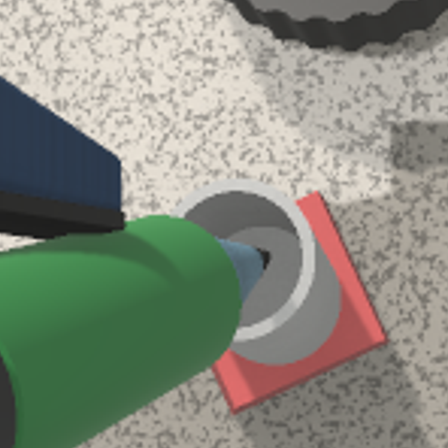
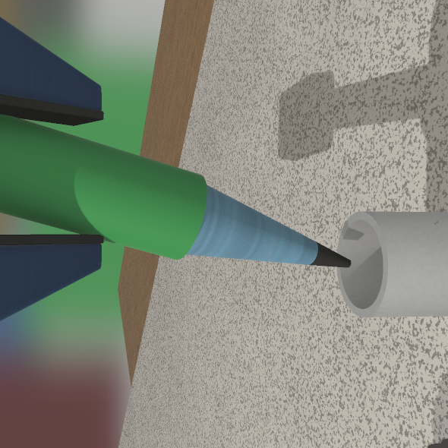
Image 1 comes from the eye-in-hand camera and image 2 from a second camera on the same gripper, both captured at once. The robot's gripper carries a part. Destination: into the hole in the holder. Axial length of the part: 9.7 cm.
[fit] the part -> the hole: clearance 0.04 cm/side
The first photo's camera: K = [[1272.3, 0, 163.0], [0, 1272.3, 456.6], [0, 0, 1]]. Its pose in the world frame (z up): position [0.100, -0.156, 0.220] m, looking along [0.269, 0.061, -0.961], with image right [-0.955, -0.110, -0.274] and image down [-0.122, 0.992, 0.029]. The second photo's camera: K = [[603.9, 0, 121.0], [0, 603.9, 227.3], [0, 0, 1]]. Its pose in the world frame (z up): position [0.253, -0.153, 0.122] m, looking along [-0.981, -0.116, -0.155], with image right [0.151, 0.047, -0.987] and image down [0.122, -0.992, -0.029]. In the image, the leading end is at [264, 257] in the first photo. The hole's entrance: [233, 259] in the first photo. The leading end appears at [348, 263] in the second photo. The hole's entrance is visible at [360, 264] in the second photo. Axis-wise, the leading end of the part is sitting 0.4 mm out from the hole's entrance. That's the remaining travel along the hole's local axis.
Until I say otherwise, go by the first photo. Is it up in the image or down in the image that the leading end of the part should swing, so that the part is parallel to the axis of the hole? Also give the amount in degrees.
Down, 15 degrees

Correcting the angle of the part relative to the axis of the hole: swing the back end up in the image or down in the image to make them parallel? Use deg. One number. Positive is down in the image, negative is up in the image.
-15

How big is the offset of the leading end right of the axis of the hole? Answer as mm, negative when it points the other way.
+4.2

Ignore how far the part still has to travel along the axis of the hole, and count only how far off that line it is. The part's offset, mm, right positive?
4.2 mm

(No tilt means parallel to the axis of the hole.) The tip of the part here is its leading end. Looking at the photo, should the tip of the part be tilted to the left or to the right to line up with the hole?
To the left.

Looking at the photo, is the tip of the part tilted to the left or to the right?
To the right.

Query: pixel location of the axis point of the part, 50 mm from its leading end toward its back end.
[117, 317]

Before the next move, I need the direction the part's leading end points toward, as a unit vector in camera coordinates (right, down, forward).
[0.36, -0.26, 0.90]

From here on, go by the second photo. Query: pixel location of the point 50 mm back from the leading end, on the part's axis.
[129, 200]

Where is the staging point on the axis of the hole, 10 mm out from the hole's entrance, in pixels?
[313, 264]

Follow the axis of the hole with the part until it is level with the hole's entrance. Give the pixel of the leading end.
[350, 263]

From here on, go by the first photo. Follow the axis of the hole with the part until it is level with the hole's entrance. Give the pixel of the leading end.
[265, 257]

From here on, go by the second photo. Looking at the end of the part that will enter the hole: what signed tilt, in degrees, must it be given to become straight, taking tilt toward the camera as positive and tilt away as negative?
10°

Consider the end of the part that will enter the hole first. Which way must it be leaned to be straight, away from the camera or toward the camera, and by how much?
Toward the camera, 10°
